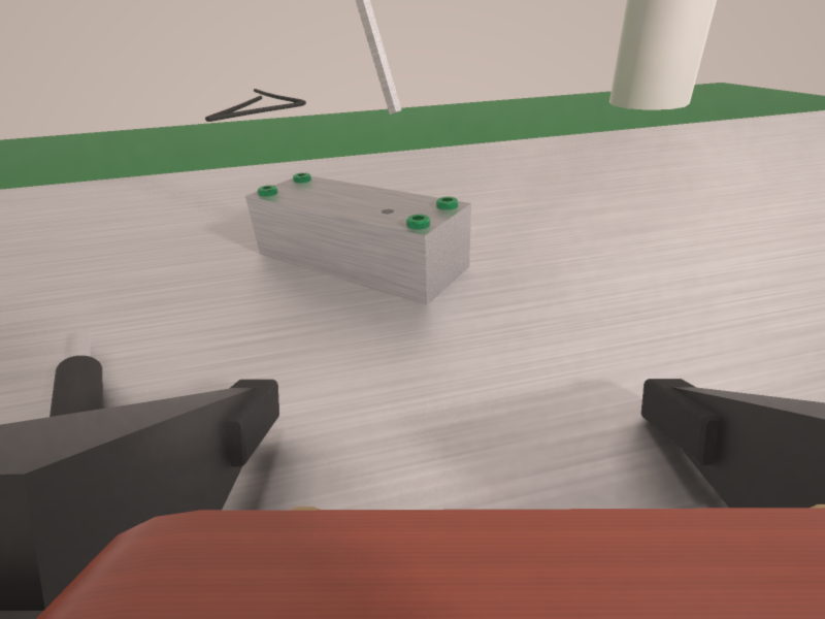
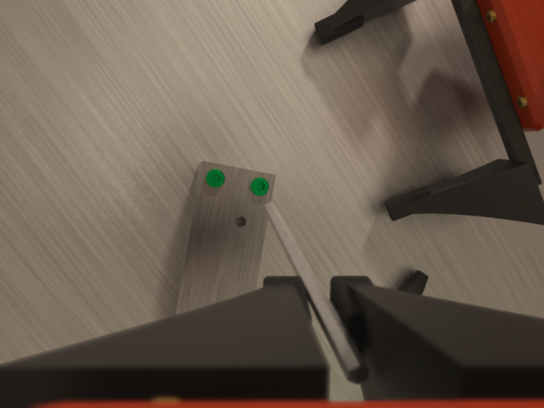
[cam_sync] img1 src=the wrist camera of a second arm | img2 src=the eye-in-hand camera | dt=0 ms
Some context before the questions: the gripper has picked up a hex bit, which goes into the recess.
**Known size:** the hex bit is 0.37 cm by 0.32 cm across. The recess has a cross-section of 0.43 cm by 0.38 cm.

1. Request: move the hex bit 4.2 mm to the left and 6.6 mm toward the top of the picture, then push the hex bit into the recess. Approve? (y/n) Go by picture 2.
No. That move goes the wrong way. Swing the hex bit's back end 2 deg to the right and 17 deg toward the top of the picture, pivoting on its tip. Turn it 11 deg clockwise, as seen from its back end. Shift the hex bit 4.2 mm to the left and 6.6 mm toward the bottom of the picture. Then slide it straight in.
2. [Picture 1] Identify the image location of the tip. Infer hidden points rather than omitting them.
(395, 112)
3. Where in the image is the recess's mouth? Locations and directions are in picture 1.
(387, 211)
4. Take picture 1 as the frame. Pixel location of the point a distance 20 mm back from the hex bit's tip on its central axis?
(370, 25)
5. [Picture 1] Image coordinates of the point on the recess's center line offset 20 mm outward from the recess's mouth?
(382, 143)
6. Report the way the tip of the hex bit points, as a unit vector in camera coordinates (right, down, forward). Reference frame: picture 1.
[0.29, 0.88, 0.38]
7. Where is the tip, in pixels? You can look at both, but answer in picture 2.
(269, 207)
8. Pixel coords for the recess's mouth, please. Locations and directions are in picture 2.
(240, 221)
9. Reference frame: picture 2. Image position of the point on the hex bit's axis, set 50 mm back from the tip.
(313, 291)
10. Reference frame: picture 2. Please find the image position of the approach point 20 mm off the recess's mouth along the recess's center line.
(250, 226)
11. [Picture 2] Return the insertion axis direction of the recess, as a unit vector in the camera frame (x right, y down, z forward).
[-0.23, -0.04, 0.97]
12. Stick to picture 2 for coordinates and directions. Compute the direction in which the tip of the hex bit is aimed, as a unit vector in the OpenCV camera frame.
[-0.18, -0.32, 0.93]
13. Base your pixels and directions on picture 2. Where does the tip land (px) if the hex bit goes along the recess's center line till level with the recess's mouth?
(251, 203)
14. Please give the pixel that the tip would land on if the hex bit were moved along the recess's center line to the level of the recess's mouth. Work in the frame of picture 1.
(401, 218)
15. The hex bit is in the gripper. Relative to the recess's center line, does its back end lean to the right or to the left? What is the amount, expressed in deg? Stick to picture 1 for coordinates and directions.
Left, 14 deg
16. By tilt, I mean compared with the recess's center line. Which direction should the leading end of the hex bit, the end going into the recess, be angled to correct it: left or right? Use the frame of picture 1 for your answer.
left
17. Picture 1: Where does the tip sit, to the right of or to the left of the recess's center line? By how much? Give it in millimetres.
Right, 4.1 mm
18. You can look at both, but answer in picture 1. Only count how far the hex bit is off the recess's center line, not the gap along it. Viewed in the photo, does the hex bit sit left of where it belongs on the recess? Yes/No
No
